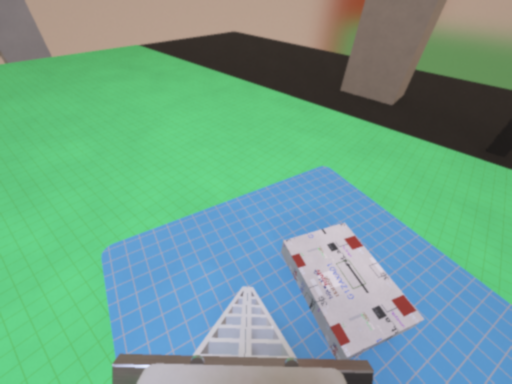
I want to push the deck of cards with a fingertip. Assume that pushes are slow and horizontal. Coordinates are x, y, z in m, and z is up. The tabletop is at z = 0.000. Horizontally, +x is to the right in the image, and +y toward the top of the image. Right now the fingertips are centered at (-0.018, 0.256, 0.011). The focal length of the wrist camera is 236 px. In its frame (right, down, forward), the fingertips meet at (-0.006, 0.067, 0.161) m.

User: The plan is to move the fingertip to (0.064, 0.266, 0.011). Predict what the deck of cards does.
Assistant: It slides along with almost no turn.
